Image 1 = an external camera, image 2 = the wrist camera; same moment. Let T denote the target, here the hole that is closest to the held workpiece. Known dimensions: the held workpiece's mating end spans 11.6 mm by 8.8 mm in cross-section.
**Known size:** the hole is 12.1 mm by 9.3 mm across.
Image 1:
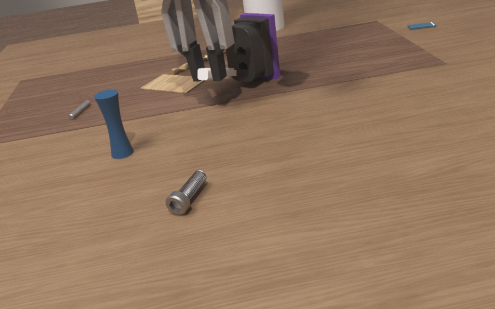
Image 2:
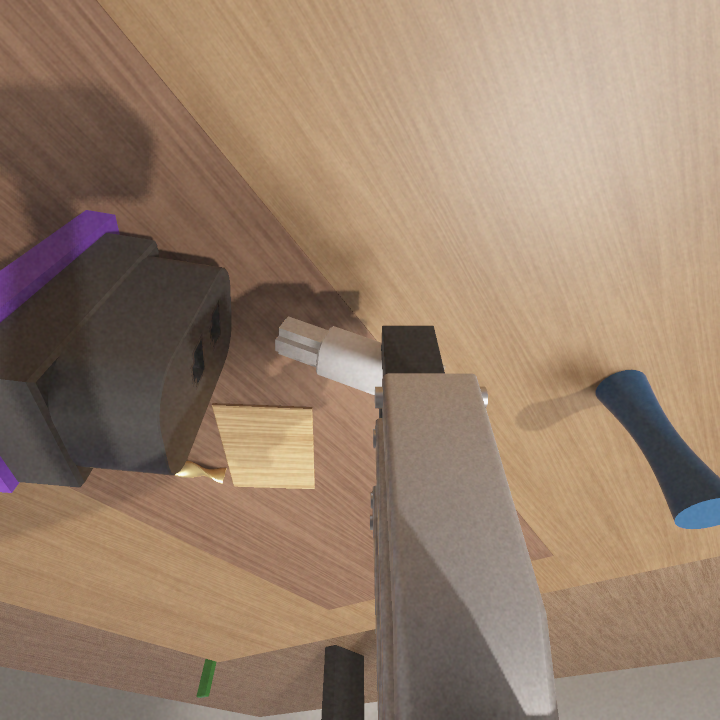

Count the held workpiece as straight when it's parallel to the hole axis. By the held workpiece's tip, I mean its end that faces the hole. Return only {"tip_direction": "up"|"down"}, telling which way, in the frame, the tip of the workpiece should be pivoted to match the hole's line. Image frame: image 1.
{"tip_direction": "up"}
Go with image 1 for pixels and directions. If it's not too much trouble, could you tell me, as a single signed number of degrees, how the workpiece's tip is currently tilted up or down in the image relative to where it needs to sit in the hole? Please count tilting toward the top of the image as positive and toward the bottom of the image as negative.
-16°
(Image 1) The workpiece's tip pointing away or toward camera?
away
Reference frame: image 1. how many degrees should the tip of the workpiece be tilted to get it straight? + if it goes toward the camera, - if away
+10°
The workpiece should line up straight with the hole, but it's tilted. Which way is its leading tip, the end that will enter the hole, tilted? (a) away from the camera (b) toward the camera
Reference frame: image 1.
a
